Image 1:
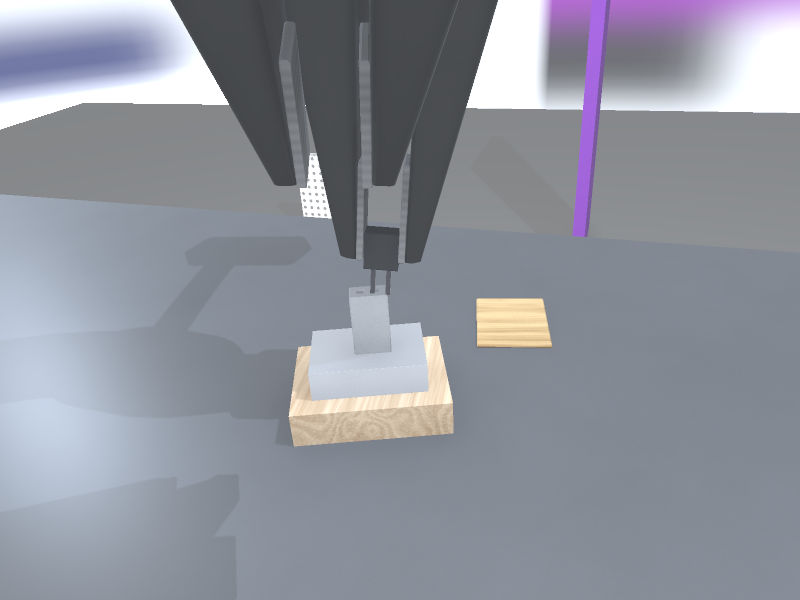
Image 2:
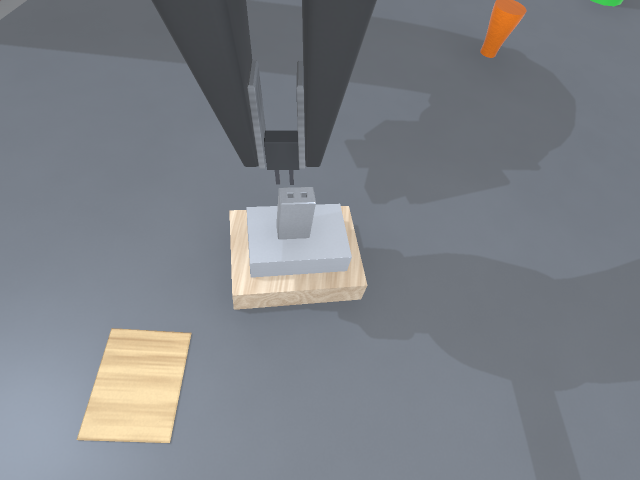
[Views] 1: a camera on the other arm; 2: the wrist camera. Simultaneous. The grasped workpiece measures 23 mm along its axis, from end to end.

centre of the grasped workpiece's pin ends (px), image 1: [380, 293]
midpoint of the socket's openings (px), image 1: [367, 291]
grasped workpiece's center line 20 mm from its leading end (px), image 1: [382, 238]
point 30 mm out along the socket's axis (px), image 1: [360, 208]
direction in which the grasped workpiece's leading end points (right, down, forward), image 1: [-0.05, 0.87, 0.49]
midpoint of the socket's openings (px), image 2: [297, 194]
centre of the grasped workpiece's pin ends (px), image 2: [285, 183]
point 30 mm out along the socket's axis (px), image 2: [305, 132]
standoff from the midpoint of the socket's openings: 0.1 cm
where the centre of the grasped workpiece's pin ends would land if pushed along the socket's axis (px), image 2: [284, 185]
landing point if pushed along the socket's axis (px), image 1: [380, 296]
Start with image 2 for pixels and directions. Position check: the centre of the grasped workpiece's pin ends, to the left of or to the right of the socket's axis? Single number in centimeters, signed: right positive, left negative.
-0.5
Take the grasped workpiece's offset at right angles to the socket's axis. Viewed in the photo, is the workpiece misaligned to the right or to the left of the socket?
Left
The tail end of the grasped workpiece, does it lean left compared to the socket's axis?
yes
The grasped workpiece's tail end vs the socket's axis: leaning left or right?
left
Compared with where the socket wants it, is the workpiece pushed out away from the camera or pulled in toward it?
Pushed out
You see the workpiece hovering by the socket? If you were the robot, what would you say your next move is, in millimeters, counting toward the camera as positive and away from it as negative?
+4 mm
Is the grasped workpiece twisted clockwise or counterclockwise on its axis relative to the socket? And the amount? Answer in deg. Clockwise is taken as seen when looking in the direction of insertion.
clockwise, 7.7°
